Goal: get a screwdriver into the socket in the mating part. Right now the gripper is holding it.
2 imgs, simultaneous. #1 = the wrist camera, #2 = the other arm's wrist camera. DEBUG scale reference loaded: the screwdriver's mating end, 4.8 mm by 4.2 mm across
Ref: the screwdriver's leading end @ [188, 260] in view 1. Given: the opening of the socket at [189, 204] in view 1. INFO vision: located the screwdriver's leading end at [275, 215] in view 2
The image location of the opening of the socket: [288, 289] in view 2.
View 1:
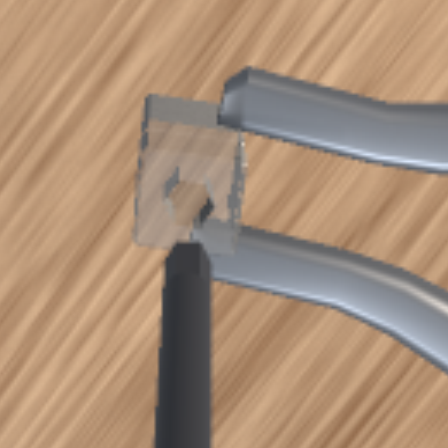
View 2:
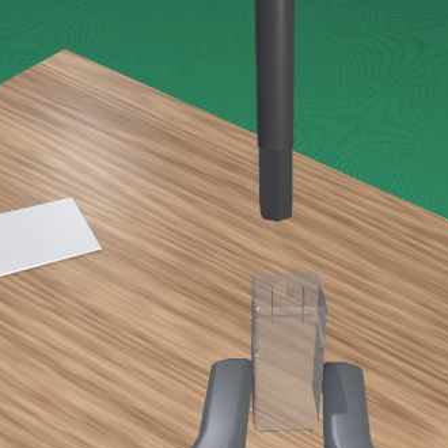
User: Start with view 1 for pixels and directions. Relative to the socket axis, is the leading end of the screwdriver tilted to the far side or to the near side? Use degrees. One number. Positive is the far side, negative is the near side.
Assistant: -1.3
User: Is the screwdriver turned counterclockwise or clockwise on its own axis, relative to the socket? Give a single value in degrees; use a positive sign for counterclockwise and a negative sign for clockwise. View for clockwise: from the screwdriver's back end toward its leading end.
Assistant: 5.2
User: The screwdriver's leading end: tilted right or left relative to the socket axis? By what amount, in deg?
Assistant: 0.9 deg right
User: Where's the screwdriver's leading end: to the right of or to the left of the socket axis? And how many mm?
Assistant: 0.3 mm left
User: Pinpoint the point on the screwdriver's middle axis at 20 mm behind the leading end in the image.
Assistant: [185, 335]
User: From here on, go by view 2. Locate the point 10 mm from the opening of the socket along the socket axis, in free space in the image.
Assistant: [290, 226]
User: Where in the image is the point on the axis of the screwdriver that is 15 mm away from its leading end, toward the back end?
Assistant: [275, 105]
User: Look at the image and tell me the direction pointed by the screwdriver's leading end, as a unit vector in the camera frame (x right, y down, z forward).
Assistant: [-0.02, 0.84, 0.54]
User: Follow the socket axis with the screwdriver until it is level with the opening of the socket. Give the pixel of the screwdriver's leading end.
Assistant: [274, 289]
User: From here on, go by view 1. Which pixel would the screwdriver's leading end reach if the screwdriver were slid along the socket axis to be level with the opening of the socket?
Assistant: [187, 224]
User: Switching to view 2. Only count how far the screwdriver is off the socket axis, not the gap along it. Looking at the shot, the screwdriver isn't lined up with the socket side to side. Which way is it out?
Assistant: Left
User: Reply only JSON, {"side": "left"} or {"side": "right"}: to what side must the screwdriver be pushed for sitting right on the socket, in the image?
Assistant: {"side": "right"}
